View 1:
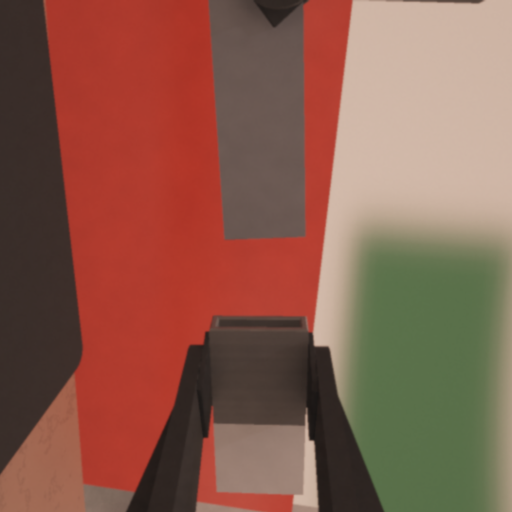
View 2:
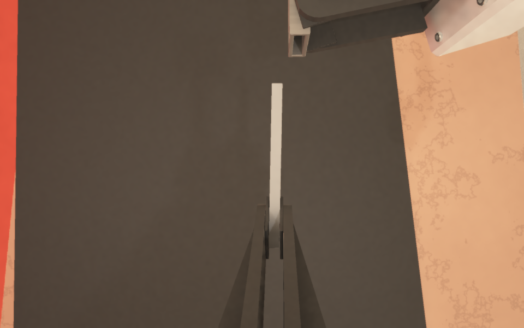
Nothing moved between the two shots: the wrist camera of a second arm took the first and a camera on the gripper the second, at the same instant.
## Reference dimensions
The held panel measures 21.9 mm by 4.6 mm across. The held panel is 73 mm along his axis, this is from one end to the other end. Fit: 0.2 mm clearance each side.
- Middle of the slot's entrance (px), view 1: (258, 322)
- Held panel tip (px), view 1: (264, 236)
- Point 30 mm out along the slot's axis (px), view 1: (258, 214)
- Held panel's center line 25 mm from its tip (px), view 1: (261, 142)
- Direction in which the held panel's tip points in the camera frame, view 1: [0.06, 0.93, 0.35]
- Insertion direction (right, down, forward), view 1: [0.03, 0.93, 0.37]
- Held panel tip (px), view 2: (277, 89)
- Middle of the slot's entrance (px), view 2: (298, 46)
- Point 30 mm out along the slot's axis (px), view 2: (298, 107)
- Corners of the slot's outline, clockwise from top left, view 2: (294, 36), (305, 35), (301, 55), (292, 55)
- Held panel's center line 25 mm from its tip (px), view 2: (276, 141)
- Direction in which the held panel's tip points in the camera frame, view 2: [0.02, -1.00, -0.01]
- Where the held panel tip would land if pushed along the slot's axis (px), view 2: (277, 45)
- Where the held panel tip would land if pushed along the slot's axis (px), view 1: (264, 306)

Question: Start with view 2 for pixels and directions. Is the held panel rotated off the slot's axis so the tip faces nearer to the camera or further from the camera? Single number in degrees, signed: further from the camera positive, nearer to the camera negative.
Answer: -2

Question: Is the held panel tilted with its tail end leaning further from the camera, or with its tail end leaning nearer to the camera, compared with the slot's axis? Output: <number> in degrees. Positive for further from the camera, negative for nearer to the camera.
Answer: 2

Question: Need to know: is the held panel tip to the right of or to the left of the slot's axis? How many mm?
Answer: 10 mm left

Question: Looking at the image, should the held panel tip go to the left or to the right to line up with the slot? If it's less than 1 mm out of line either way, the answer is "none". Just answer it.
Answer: Right

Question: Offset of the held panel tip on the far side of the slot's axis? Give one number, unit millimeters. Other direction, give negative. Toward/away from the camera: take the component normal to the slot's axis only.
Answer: -2

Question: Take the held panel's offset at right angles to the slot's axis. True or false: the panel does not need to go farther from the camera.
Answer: False

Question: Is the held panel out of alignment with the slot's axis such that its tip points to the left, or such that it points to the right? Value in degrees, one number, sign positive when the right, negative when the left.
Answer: 1

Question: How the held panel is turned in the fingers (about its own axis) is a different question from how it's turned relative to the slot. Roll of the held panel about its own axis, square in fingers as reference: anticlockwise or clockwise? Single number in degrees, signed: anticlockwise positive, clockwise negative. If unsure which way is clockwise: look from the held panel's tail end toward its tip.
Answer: 0
